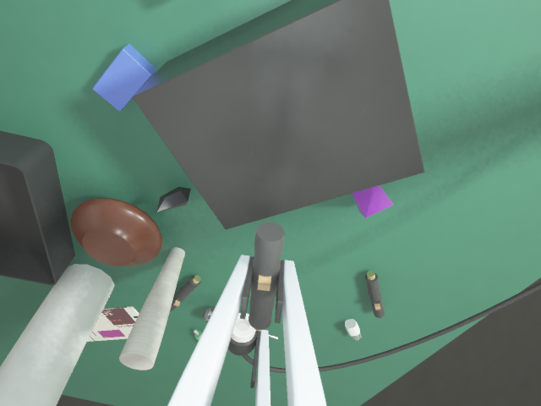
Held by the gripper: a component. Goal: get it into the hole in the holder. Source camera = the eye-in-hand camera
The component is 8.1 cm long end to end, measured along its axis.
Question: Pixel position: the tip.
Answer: x=259, y=324
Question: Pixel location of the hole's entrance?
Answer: x=242, y=324
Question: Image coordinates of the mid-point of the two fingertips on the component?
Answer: x=266, y=267
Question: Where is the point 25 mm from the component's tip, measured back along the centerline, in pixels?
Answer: x=262, y=300
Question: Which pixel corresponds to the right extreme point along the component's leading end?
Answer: x=266, y=325
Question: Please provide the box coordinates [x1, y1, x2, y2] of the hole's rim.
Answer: [235, 318, 249, 330]
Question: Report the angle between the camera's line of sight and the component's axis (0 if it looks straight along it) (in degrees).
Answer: 31.0
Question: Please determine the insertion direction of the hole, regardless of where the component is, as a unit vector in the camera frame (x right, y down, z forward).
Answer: [-0.11, 0.76, 0.64]
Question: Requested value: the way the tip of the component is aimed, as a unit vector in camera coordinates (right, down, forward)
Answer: [-0.08, 0.77, 0.64]
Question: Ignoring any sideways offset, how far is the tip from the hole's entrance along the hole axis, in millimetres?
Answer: 21 mm
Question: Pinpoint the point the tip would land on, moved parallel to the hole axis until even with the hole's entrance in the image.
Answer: x=256, y=341
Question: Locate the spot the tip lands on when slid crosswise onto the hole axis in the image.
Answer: x=244, y=307
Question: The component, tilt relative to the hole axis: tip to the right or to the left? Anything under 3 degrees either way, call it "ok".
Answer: ok
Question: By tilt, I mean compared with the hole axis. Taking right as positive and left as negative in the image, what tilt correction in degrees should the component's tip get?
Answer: -1.7°
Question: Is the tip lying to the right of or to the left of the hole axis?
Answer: Right
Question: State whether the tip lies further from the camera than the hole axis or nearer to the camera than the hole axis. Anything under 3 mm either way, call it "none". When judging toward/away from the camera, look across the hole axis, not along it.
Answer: Nearer
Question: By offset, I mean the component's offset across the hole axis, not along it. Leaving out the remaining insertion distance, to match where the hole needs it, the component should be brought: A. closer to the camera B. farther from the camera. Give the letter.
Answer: B
